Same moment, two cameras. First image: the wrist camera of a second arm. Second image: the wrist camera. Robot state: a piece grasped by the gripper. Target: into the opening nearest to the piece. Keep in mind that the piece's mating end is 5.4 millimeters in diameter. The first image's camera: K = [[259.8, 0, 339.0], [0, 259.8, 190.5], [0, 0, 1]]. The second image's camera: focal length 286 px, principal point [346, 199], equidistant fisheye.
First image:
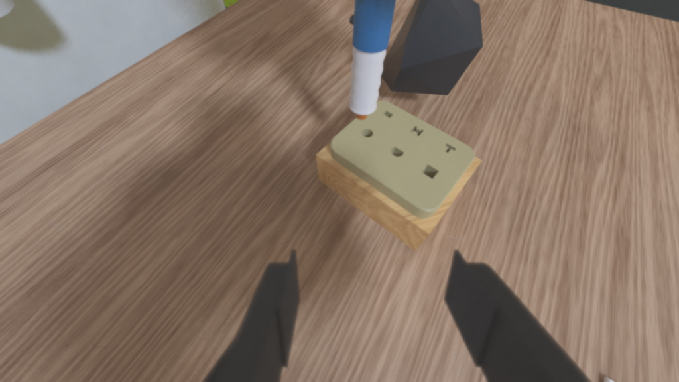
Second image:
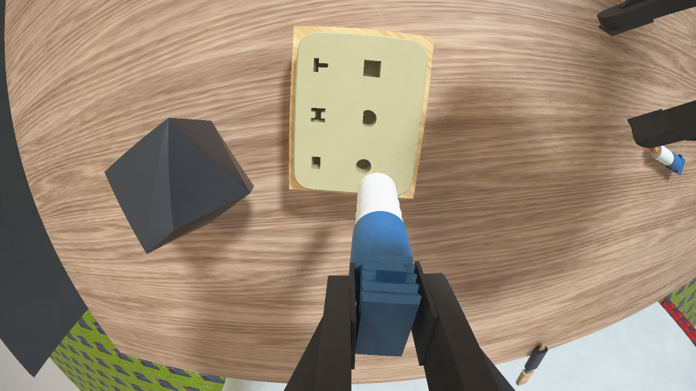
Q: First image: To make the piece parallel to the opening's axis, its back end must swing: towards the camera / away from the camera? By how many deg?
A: Towards, 2.2°

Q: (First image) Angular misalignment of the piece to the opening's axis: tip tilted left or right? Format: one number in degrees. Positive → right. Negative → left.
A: -0.3

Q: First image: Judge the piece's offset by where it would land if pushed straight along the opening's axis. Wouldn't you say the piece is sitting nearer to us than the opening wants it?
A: Yes

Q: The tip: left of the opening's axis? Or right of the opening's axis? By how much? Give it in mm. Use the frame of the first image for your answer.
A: Left, 4 mm

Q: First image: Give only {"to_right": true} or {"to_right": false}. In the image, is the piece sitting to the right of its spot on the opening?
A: {"to_right": false}

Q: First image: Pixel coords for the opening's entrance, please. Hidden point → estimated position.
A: [367, 133]

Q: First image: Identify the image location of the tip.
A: [361, 116]

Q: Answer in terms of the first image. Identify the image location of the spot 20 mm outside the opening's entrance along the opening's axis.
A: [371, 103]

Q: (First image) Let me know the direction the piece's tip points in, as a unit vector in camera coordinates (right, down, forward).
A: [-0.02, 0.55, 0.84]

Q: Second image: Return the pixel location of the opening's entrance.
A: [363, 166]

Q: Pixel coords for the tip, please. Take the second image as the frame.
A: [376, 183]

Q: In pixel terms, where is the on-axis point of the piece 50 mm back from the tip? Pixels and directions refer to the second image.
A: [381, 273]

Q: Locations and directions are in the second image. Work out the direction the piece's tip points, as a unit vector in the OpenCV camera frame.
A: [0.07, -0.41, 0.91]

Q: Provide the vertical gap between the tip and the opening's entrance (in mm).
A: 14 mm

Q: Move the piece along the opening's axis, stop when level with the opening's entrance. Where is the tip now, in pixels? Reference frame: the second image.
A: [374, 171]

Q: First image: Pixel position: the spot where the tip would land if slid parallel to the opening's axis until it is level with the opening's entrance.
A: [359, 135]

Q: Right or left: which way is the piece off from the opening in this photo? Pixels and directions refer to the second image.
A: It's off to the right.

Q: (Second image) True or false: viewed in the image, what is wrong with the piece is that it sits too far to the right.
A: True
